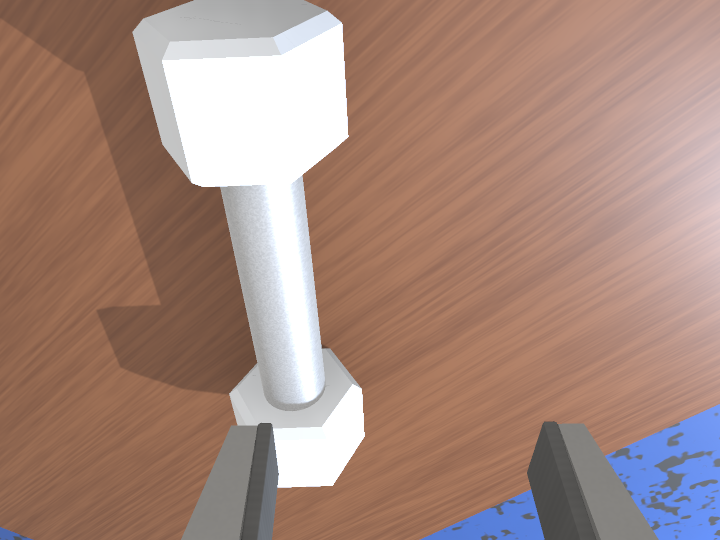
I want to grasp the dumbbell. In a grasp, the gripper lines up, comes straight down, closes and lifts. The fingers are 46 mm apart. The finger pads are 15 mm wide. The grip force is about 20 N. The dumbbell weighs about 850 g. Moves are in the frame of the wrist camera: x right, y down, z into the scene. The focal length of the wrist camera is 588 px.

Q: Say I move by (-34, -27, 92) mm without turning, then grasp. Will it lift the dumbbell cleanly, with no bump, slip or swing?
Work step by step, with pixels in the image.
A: Open fingertips: (213, 285) and (350, 285)
Their height above the table: 22 mm
Way in: clear.
The fingers overlap it by 13 mm from their tips.
Width at the pads: 24 mm
Once gripped, the pads press on it head-on.
Weight: about 850 g
Center of mass: (278, 286), 1 mm horizontally from the middle of where it's gripped
The pads can hold that.
Answer: Yes
